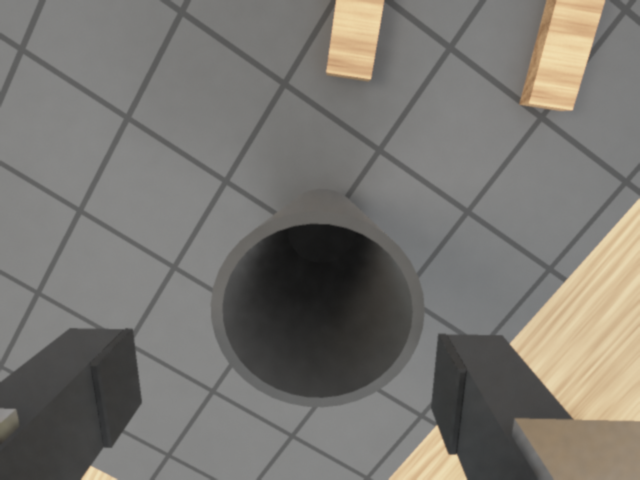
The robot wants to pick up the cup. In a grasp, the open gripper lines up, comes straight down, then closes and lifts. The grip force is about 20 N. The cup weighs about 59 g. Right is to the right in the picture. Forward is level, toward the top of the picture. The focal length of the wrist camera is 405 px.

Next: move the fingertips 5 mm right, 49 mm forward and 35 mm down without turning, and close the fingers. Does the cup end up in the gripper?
No.

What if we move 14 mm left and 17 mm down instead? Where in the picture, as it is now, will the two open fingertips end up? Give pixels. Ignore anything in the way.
[117, 334] and [372, 338]

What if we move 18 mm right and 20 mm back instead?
[213, 429] and [496, 435]

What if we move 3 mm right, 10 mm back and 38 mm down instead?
[196, 329] and [411, 333]

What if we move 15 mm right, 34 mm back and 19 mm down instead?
[220, 424] and [455, 428]

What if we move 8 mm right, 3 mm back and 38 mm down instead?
[210, 311] and [428, 315]

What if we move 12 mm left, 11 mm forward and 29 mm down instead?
[138, 284] and [376, 287]

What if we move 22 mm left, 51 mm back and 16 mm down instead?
[112, 472] and [342, 477]
